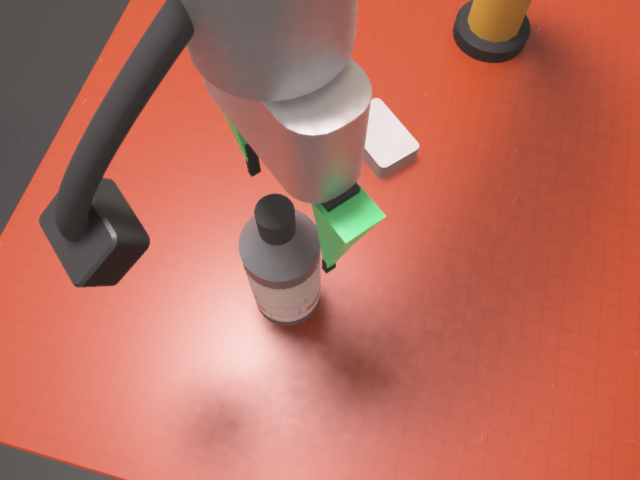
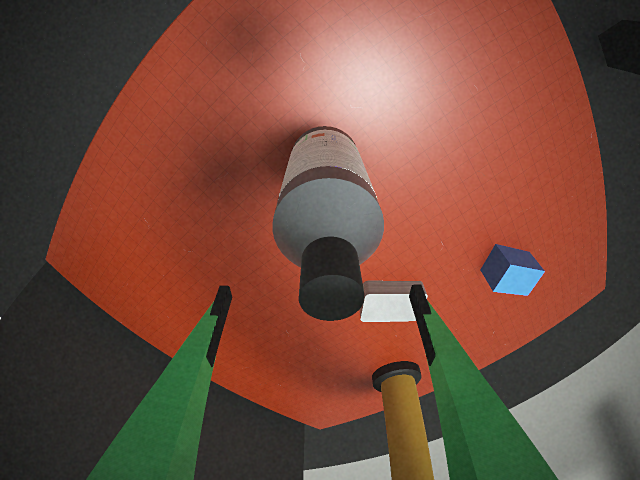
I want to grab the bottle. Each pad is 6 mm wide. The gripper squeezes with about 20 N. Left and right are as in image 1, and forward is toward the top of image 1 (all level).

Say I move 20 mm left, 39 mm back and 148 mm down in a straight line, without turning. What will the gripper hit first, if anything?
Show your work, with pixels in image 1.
Path of the gripper's tip: (290, 218) to (275, 326)
Height above the table: 167 mm to 19 mm
After 57 mm, a finger hits the bottle at (255, 214).
Answer: The bottle
